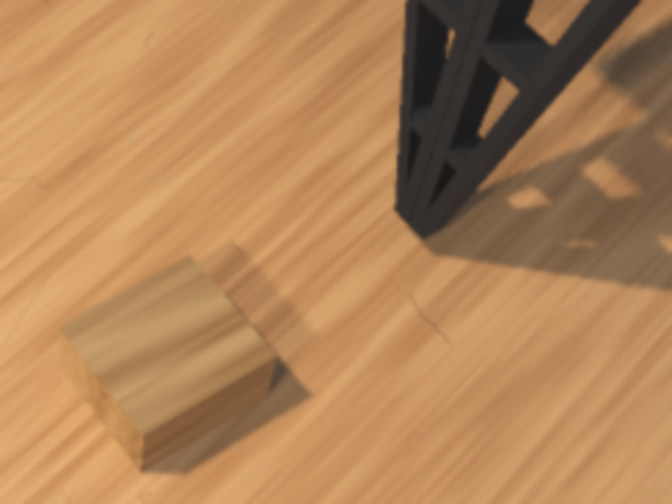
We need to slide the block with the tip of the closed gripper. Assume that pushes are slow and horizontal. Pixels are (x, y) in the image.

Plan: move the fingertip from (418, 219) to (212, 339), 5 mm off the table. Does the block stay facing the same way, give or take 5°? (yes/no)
yes

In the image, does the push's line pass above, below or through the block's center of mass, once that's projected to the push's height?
Through it
